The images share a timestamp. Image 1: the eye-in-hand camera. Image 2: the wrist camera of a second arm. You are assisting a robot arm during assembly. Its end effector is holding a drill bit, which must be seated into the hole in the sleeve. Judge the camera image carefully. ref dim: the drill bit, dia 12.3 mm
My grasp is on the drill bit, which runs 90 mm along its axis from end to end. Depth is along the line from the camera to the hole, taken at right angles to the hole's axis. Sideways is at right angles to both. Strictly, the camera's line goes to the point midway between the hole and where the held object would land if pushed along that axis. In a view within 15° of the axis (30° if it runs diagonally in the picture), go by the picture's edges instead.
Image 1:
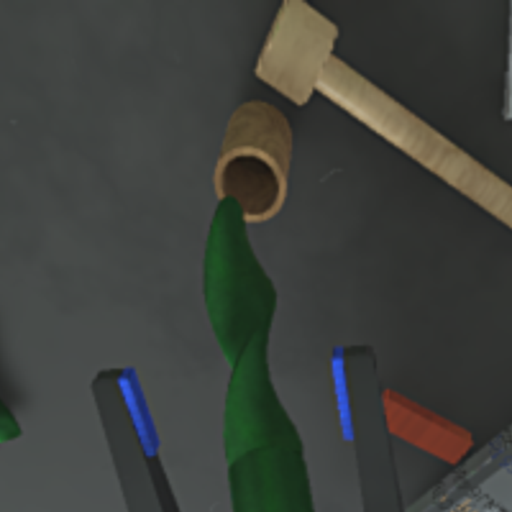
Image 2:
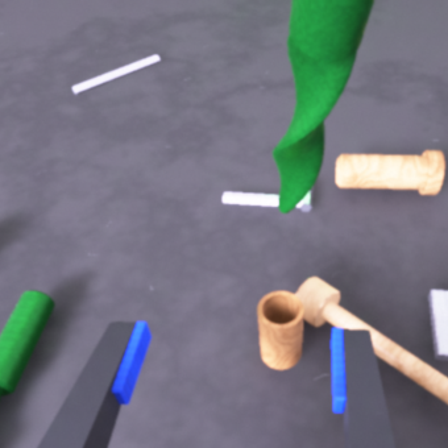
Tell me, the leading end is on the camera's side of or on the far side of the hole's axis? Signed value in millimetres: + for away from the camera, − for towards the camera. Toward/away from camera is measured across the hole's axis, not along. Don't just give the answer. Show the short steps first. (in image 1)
Image 1: leading end at (230, 224), hole at (250, 185)
Image 2: leading end at (289, 194), hole at (280, 309)
Let g be the gap along the axis, d the offset away from image 1's camera, and s the offset to the right in image 1
s ≈ -2.1 mm
In image 1 it looks 7.0 mm out along the axis: 0.39 g + 0.92 d + 0.01 s = 7.0
In image 2 it looks 31.5 mm out along the axis: 0.6 g - 0.69 d - 0.4 s = 31.5
Solving: g = 40.3 mm, d = -9.4 mm
=> -9.4
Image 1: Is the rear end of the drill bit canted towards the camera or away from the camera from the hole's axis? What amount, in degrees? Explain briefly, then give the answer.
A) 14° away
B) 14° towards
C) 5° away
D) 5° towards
Leading end at (230, 224)
50 mm back along its center line: (266, 466)
If it were straight, that would be at (191, 390)
The difference has a component of 67.3 px away from the camera
At about 5.45 px/mm, that's 67.3 / 5.45 = 12.3 mm
Its rear end leans asin(12.3 / 50) = 14° that way, so its leading end points towards the camera
=> A
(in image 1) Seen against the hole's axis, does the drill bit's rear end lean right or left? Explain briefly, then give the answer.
Leading end at (230, 224)
50 mm back along its center line: (266, 466)
If it were straight, that would be at (191, 390)
The difference has a component of 93.1 px right
At about 7.03 px/mm, that's 93.1 / 7.03 = 13.2 mm
Its rear end leans asin(13.2 / 50) = 15° that way, so its leading end points left
=> Right
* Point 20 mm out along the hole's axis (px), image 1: (241, 227)
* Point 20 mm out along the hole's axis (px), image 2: (280, 269)
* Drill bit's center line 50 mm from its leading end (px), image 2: (324, 36)
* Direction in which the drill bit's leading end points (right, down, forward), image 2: [-0.11, 0.28, 0.95]
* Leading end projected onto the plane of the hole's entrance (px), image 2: (288, 288)
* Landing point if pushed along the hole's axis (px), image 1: (250, 137)
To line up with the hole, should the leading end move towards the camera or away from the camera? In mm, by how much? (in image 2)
Towards, 9.2 mm
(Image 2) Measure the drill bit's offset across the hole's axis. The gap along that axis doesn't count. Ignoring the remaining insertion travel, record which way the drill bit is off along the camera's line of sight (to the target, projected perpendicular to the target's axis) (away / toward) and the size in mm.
Away, 9.2 mm
